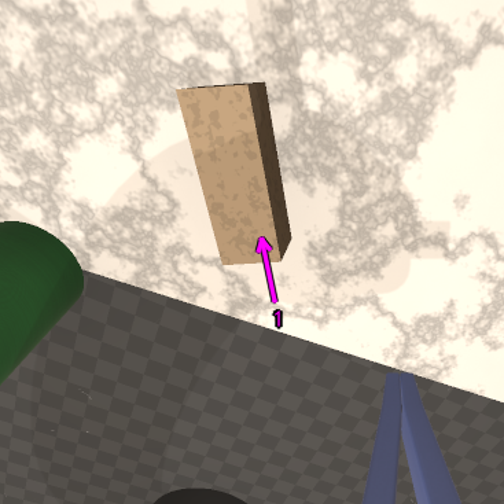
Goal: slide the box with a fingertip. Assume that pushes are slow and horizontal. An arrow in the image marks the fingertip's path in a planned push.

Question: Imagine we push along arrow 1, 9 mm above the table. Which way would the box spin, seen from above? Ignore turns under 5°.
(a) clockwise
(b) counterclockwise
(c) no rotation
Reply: c
